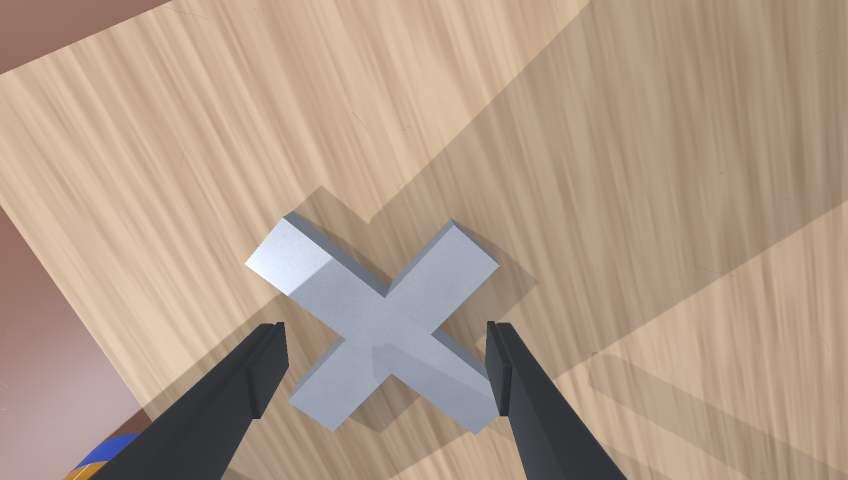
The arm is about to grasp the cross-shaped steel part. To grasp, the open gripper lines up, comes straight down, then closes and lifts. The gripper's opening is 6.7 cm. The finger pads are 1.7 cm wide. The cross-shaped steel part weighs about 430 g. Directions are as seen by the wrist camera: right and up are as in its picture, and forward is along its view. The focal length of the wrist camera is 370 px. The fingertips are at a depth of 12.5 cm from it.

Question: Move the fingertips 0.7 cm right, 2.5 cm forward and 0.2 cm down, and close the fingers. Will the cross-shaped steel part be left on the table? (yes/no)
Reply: yes
